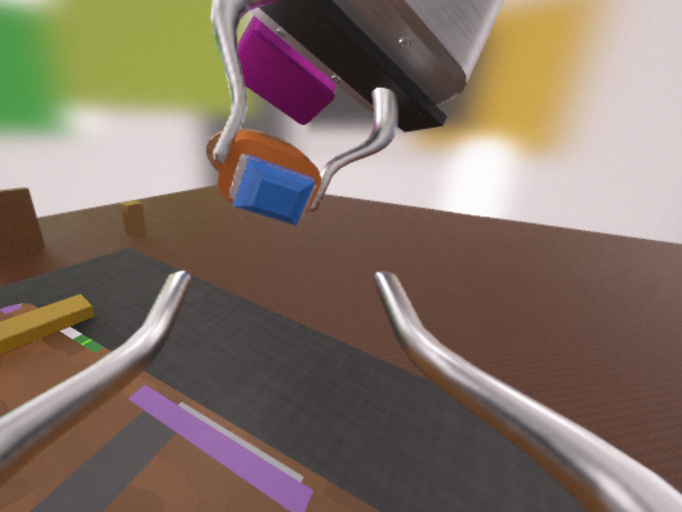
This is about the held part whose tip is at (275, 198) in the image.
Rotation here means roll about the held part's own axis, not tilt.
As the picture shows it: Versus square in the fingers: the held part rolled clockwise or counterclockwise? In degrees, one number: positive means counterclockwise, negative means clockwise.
12
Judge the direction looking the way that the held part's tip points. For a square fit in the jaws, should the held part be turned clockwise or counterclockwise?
counterclockwise
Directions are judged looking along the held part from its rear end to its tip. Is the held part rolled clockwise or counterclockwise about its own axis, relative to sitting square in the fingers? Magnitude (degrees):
12° clockwise
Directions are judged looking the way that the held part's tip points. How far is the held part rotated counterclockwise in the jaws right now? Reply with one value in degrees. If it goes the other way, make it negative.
-12
